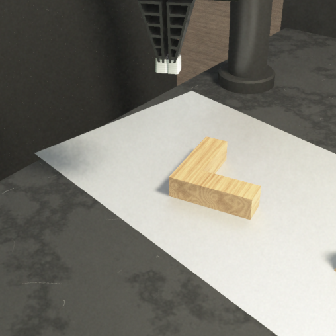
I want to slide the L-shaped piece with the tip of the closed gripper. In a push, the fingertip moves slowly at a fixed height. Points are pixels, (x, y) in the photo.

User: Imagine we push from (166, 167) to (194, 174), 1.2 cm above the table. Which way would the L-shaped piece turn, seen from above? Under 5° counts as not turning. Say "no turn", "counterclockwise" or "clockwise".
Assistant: no turn
